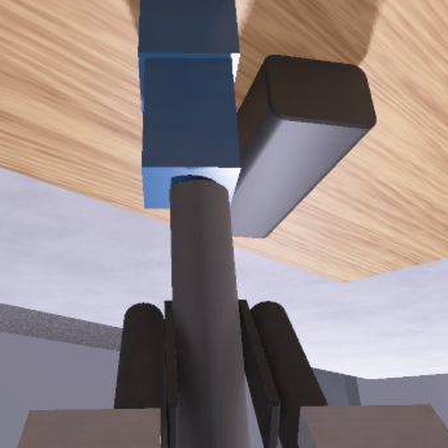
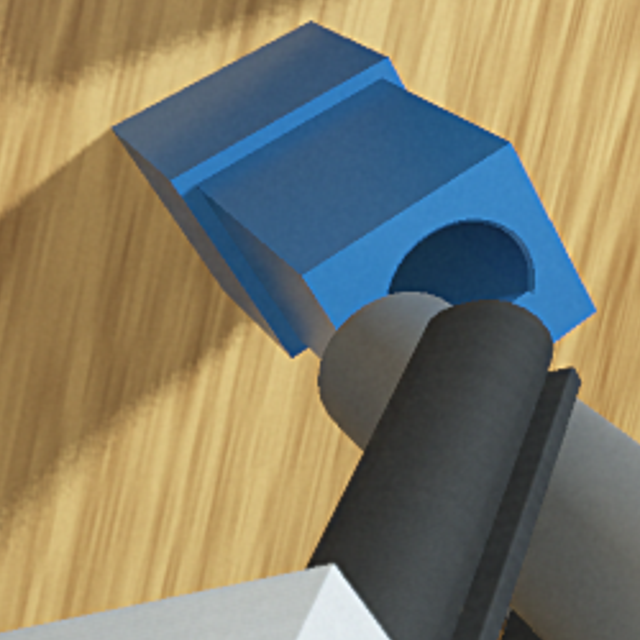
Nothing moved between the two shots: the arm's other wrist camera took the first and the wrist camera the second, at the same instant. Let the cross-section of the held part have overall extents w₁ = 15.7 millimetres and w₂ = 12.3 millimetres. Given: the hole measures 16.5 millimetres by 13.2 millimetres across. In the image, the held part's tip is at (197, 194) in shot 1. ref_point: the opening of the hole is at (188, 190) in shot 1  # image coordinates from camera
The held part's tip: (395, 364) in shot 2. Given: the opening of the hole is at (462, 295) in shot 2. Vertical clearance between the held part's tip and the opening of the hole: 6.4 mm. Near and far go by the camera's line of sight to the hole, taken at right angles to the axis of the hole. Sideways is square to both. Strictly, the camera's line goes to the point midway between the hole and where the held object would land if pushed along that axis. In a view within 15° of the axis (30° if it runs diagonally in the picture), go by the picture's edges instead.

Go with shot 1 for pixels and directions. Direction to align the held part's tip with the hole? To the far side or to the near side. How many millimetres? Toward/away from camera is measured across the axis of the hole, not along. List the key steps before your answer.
Shot 1: leading end at (197, 194), hole at (188, 190)
Shot 2: leading end at (395, 364), hole at (462, 295)
Let g be the gap along the axis, d the offset away from shot 1's camera, and s the offset to the right in shot 1
s ≈ 2.2 mm
In shot 1 it looks 1.0 mm out along the axis: 0.89 g + 0.45 d = 1.0
In shot 2 it looks 9.3 mm across the axis (down is positive): -0.96 d - 0.28 s = 9.3
Solving: g = 6.3 mm, d = -10.3 mm
=> 10.3 mm to the far side
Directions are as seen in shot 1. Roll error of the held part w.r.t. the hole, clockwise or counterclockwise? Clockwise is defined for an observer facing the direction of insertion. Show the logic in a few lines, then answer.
Across its leading end, its midline runs from (175, 199) to (219, 188)
Matched to the hole, that would run from (172, 194) to (221, 193)
So it's rolled about 29° counterclockwise
=> counterclockwise
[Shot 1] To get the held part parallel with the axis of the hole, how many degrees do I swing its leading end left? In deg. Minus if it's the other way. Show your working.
Leading end at (197, 194)
50 mm back along its center line: (208, 415)
If it were straight, that would be at (203, 416)
The difference has a component of 5.4 px right
At about 4.97 px/mm, that's 5.4 / 4.97 = 1.1 mm
Its back end leans asin(1.1 / 50) = 1° that way, so its leading end points left
=> -1
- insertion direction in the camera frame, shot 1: [0.01, -0.88, 0.48]
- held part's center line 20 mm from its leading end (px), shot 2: (479, 437)
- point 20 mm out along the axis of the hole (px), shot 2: (549, 357)
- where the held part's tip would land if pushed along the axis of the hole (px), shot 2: (371, 342)
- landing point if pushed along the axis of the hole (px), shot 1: (196, 171)
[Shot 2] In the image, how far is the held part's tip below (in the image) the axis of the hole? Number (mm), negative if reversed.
9.6
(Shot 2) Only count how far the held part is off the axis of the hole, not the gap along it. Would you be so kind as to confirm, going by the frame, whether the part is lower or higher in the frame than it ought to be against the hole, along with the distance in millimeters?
Lower, 9.6 mm
